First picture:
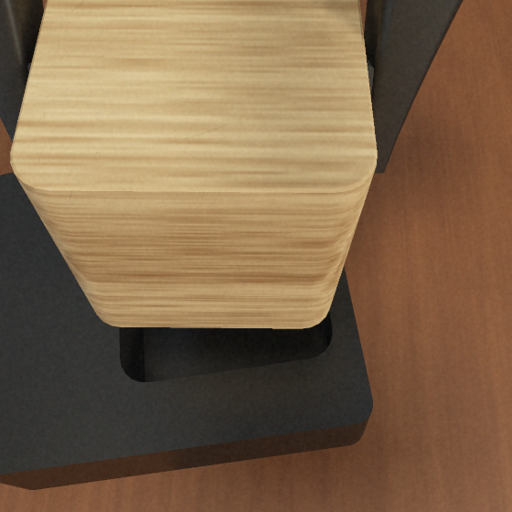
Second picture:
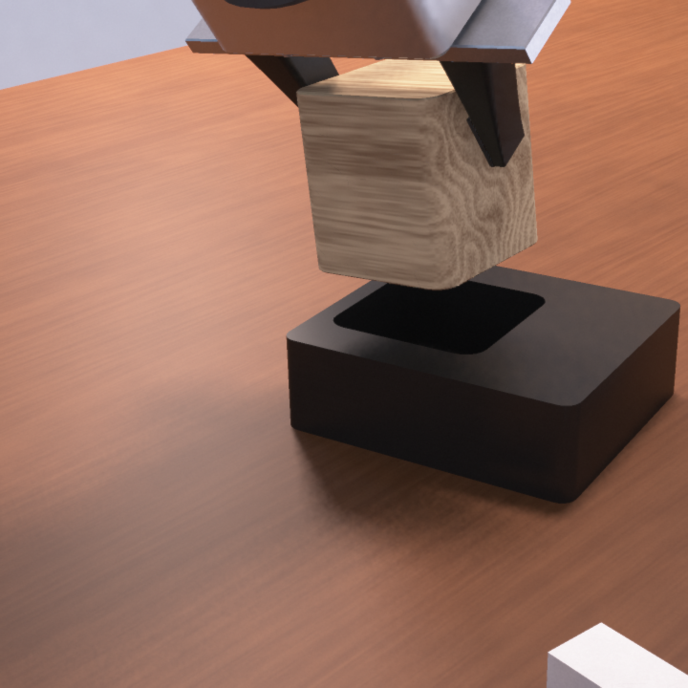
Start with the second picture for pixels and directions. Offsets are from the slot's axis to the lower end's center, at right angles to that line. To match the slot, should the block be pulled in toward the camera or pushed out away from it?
Pushed out

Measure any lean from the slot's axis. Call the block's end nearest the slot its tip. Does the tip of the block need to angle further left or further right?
Further left

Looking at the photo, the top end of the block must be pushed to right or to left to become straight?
right

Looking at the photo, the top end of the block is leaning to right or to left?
left

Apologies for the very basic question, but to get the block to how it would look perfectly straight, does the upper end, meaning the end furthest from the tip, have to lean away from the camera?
No

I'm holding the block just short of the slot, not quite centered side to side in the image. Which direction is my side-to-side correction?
Rightward.

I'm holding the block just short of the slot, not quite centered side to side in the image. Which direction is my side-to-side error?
Leftward.
